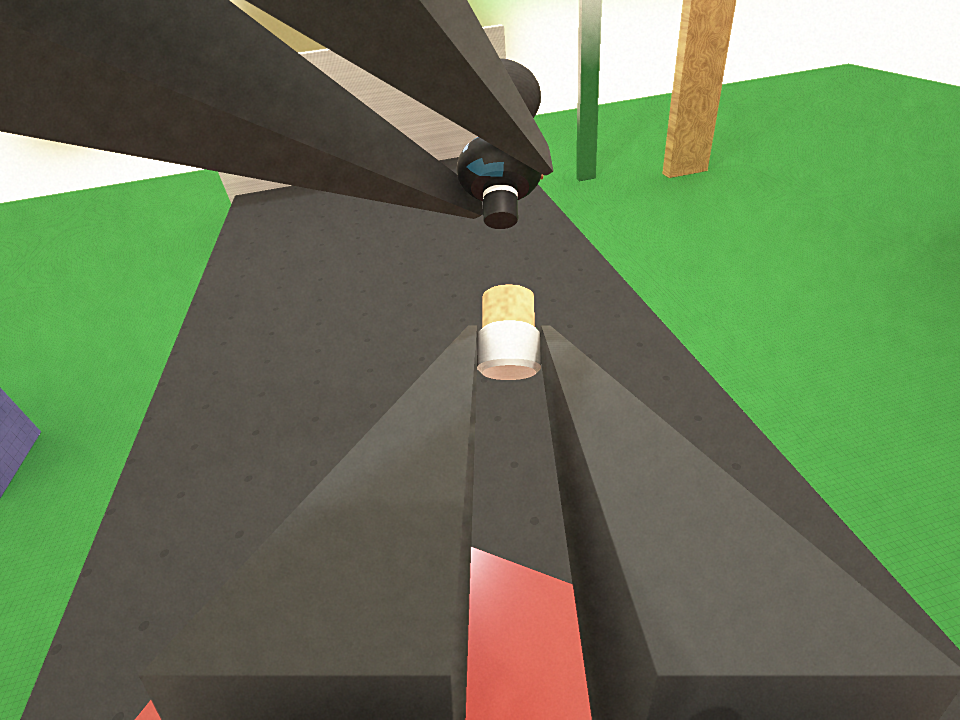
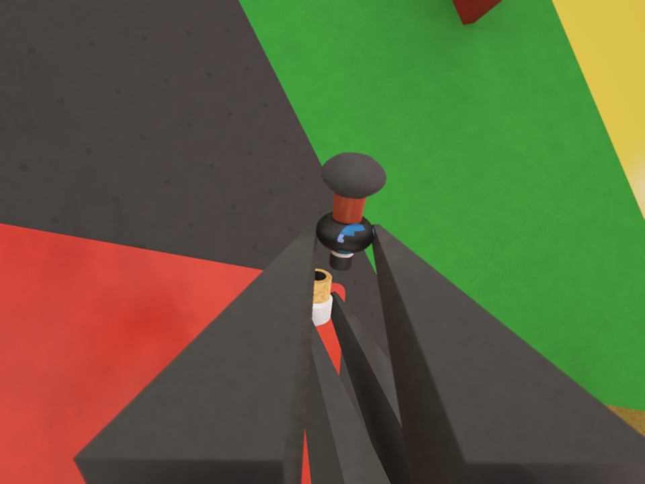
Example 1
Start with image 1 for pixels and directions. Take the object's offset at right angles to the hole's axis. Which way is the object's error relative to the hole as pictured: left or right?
Left
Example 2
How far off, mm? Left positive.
1.9 mm
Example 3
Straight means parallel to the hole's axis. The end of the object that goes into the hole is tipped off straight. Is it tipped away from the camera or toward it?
away
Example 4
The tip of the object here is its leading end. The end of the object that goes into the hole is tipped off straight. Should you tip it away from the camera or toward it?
toward
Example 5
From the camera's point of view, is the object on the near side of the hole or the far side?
The near side.
